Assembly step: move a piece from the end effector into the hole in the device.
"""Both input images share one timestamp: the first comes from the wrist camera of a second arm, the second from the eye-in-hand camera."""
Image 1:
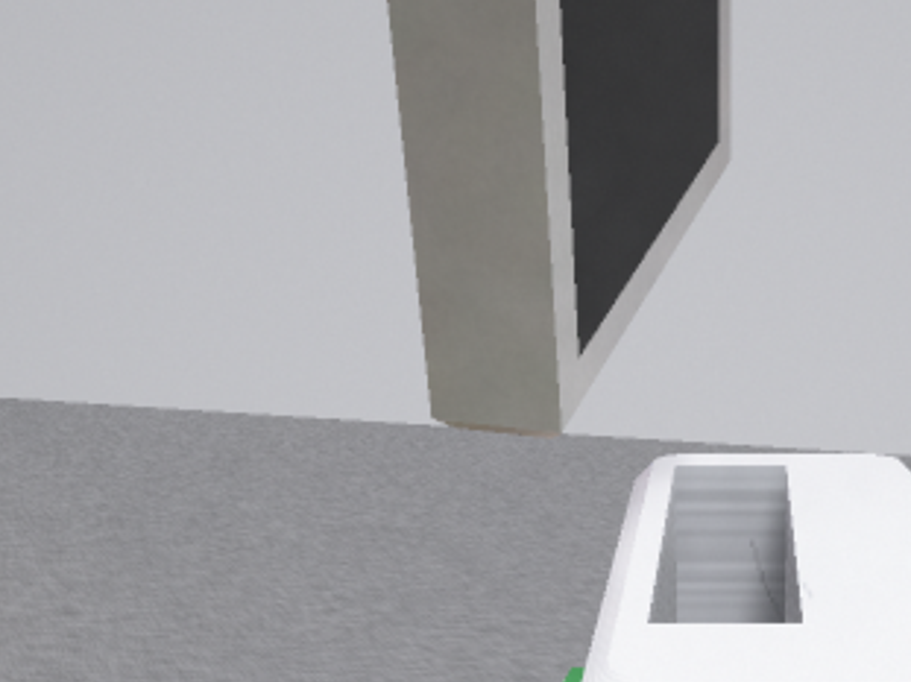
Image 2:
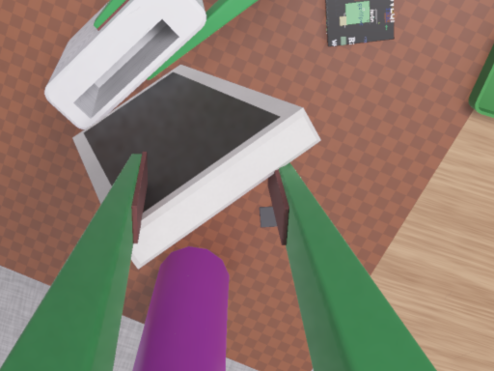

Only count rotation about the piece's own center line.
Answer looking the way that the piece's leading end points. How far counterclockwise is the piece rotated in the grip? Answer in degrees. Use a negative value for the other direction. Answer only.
32
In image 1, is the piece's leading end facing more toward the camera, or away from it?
Away
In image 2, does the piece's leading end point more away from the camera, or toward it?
Away
